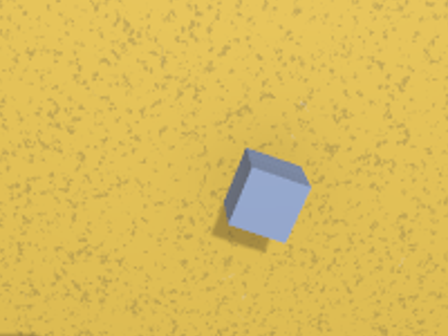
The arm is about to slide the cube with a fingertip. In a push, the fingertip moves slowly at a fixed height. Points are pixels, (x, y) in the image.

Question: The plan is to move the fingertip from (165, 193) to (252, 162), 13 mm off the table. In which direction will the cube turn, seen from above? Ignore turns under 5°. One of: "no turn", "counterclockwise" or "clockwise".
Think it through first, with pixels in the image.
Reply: In the image, it goes mostly right.
The center of mass is at (265, 195).
The push's line passes above the center of mass.
Pushing right, above the center of mass, turns it clockwise.
Answer: clockwise
